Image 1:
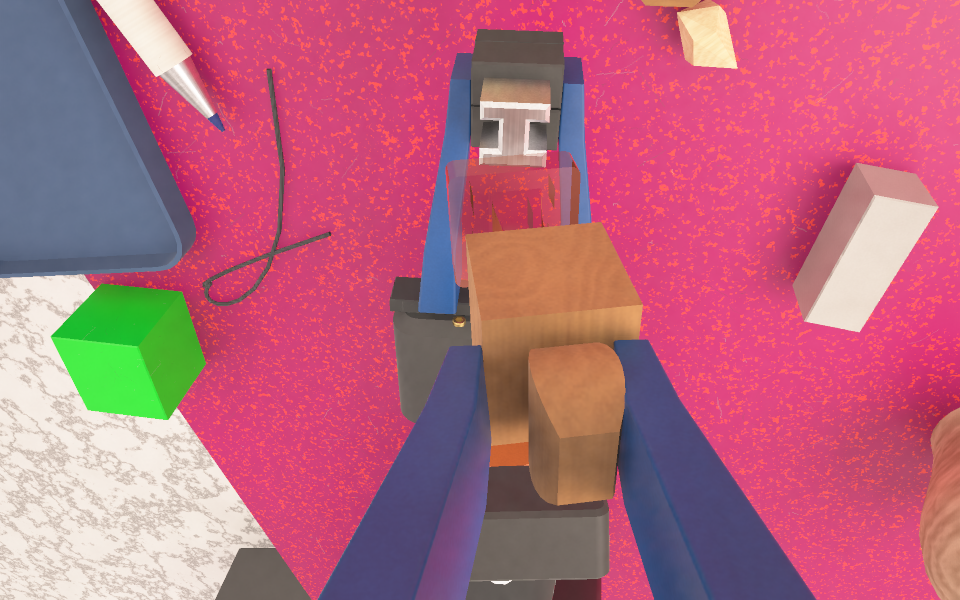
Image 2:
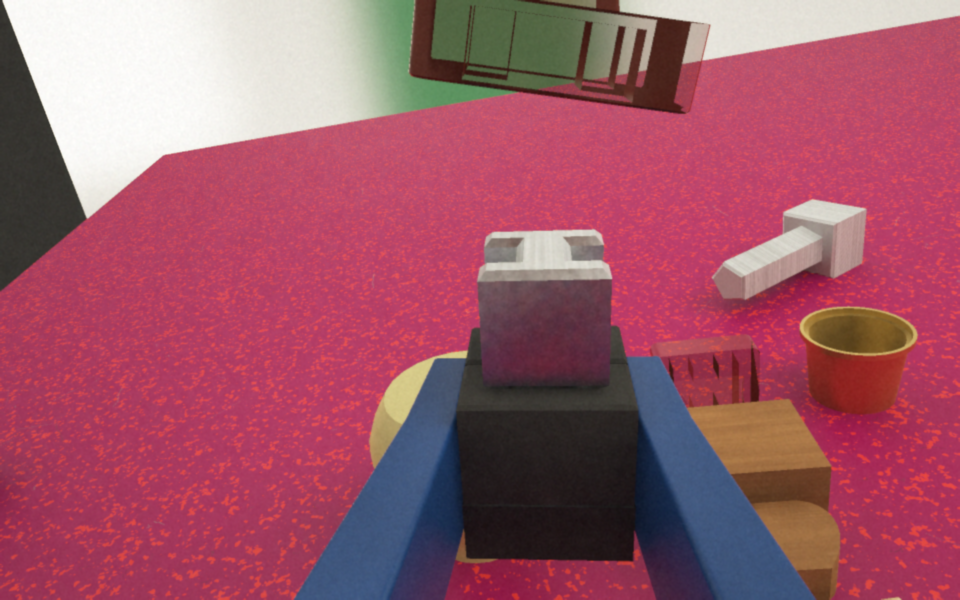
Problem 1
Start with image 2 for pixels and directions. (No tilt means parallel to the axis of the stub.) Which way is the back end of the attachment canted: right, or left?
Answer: It's canted right.
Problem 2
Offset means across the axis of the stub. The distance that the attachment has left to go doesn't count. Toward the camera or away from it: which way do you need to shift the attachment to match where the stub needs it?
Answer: Away
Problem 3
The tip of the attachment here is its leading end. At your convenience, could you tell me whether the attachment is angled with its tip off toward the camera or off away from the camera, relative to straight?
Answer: Toward
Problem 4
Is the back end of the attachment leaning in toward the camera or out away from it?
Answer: away
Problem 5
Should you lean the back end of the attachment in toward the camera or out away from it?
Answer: toward
